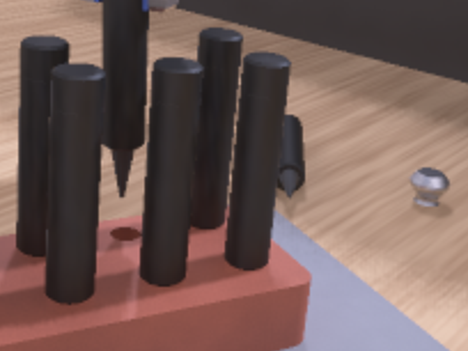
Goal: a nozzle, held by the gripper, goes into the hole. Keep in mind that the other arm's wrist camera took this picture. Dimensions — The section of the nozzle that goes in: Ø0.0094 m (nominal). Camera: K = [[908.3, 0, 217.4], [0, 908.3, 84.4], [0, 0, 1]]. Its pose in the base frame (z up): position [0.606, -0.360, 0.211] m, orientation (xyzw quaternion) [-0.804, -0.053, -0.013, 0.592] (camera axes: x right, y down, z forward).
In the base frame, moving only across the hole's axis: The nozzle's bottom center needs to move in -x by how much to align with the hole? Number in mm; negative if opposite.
-3.2
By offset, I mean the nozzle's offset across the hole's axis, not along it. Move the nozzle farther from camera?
No
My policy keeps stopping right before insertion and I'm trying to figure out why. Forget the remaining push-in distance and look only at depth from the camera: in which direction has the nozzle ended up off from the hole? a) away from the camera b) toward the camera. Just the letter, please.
a
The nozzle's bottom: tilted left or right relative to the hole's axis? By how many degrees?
right, 1.9°
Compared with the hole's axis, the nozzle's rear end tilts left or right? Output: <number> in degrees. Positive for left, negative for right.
1.9
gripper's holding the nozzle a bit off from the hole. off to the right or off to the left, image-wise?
to the left
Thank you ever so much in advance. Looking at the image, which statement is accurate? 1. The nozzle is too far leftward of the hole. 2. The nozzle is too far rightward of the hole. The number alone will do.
1
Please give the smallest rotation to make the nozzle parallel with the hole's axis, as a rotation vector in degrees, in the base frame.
[-5, 1, 0]
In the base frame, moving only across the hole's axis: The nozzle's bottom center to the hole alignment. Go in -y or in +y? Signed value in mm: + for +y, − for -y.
-6.6
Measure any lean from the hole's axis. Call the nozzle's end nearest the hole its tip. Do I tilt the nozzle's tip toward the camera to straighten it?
Yes.
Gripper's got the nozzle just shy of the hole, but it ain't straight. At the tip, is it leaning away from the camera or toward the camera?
Away
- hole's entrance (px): (125, 233)
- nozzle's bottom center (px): (121, 196)
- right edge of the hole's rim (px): (140, 234)
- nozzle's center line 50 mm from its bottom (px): (124, 69)
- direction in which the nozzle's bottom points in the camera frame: [-0.06, 0.93, 0.37]
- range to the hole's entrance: 33.7 cm
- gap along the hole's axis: 11.5 mm
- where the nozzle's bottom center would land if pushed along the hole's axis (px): (120, 225)
